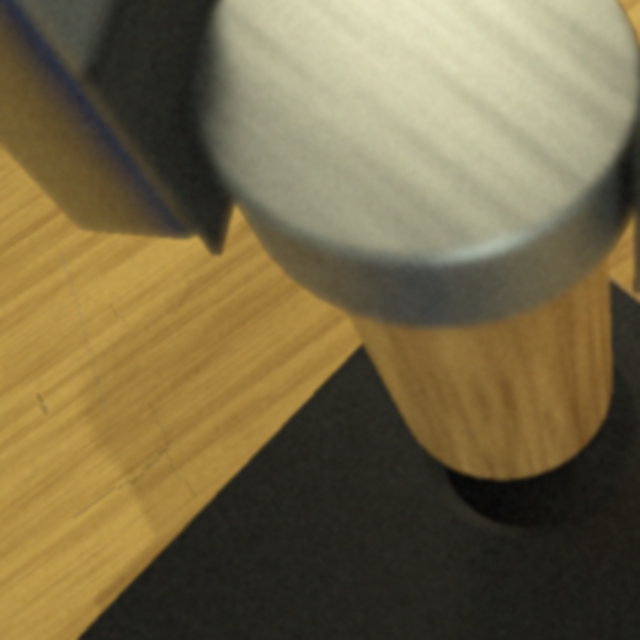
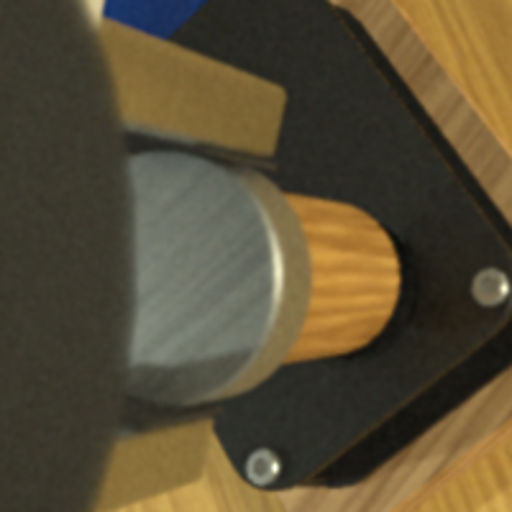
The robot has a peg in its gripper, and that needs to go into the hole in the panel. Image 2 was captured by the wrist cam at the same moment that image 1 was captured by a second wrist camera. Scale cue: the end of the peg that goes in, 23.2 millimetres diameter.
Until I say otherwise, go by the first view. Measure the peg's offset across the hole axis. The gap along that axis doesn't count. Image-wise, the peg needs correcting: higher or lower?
Lower
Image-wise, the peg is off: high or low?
High
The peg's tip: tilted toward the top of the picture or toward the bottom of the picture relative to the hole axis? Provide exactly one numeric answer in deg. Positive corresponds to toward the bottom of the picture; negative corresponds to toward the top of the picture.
6
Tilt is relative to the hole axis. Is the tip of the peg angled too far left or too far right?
Too far left
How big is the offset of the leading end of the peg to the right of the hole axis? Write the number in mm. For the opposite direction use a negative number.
0
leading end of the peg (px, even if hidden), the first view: (508, 388)
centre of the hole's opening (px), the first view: (530, 431)
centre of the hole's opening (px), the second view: (346, 286)
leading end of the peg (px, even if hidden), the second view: (333, 278)
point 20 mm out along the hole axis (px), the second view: (284, 264)
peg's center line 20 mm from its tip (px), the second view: (273, 278)
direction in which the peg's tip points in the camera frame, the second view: [0.31, 0.00, 0.95]
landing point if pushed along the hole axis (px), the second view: (358, 287)
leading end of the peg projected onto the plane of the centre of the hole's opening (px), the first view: (528, 414)
